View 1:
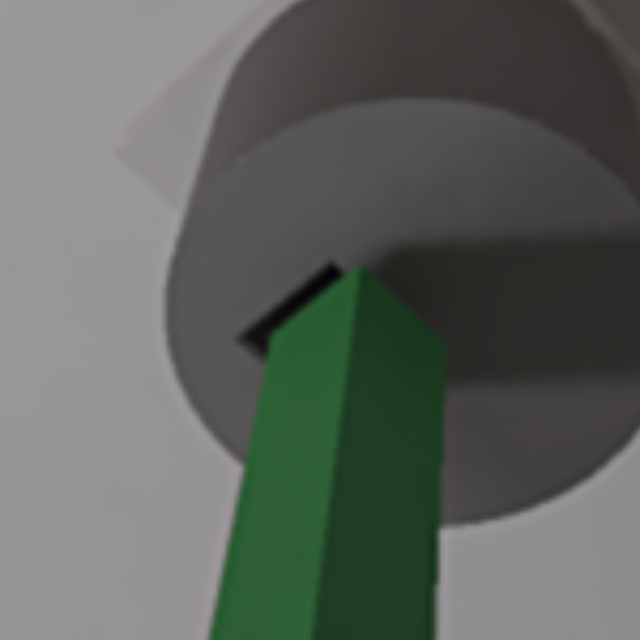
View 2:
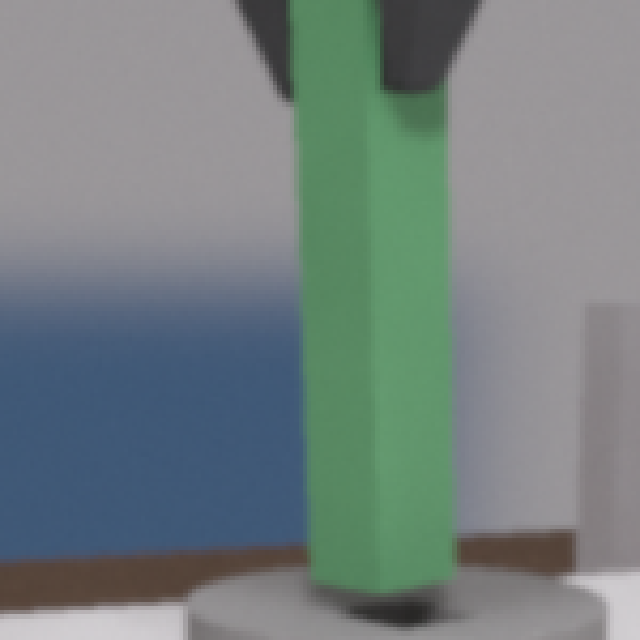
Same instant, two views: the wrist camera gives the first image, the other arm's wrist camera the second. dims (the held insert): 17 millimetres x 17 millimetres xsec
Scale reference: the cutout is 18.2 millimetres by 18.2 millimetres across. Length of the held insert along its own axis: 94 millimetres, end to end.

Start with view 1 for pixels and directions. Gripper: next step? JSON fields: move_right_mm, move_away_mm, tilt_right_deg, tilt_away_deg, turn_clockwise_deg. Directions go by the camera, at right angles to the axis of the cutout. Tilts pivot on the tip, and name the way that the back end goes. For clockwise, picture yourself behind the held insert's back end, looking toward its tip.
{"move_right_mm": -3.7, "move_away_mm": 4.4, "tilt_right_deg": 1, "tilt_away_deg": 2, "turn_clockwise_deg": 0}

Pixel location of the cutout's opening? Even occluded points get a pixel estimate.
(332, 343)

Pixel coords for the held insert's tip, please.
(359, 339)

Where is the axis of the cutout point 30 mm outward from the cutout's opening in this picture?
(316, 477)

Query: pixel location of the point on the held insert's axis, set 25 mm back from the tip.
(345, 447)

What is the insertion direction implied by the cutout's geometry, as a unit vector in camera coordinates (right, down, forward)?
[0.00, -0.50, 0.86]

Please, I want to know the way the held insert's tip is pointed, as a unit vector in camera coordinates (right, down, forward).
[0.02, -0.47, 0.88]

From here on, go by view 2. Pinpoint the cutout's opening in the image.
(406, 612)

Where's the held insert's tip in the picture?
(382, 579)

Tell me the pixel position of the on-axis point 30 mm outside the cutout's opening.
(408, 430)

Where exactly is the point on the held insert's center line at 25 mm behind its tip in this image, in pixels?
(379, 430)

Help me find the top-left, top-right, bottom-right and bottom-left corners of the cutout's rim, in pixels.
(329, 611), (408, 598), (484, 613), (404, 628)

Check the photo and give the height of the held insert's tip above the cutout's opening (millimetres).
5

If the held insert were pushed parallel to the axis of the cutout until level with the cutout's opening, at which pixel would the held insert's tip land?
(382, 607)

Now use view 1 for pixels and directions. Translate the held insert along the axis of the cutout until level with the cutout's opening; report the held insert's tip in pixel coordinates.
(360, 320)
